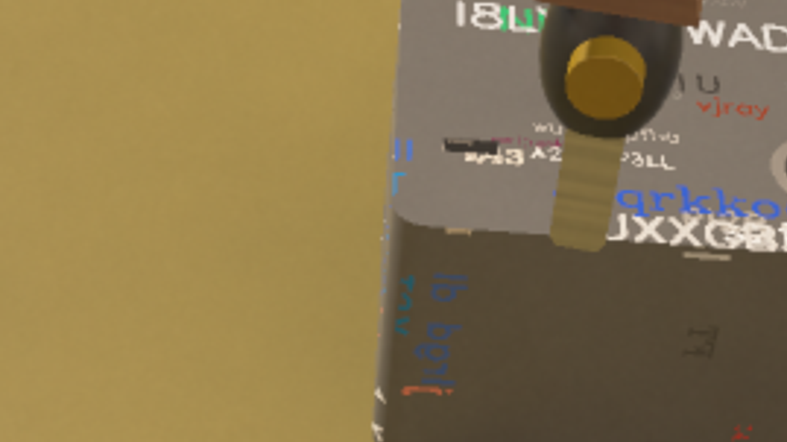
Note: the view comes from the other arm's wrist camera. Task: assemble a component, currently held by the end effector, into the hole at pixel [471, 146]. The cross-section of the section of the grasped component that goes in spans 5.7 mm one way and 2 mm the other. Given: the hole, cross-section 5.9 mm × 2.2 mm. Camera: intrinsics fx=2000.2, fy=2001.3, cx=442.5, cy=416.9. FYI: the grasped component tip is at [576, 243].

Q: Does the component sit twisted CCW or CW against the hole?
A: It sits twisted 8° CW.
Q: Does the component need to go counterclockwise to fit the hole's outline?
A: Yes
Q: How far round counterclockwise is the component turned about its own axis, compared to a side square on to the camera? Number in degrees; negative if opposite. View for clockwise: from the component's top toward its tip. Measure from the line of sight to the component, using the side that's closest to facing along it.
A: 0
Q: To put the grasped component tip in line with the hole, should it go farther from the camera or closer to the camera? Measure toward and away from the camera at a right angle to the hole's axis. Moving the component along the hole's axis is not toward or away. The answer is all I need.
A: farther
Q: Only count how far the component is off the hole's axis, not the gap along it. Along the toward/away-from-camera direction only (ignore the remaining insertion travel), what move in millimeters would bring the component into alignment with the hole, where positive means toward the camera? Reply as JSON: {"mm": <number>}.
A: {"mm": -17}
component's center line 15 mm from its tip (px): [597, 124]
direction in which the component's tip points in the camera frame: [-0.08, 0.70, 0.71]
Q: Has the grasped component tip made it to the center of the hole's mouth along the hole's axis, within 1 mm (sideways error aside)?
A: no
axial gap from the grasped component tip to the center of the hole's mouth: 3 mm
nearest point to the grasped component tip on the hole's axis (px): [474, 126]
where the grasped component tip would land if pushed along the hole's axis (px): [573, 263]
